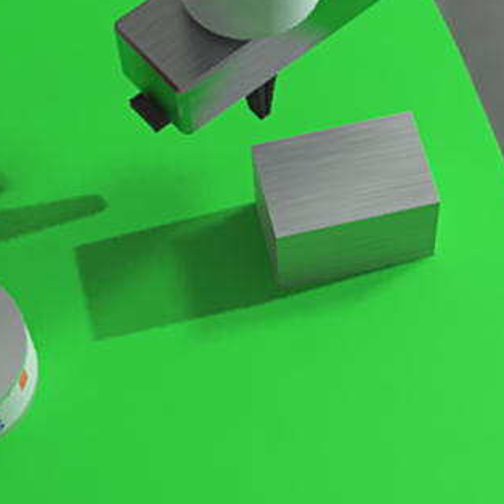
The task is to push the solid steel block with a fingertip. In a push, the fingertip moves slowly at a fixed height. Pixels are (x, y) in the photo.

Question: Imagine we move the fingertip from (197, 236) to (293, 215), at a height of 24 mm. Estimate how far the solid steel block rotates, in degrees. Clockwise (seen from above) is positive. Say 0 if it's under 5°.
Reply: 0
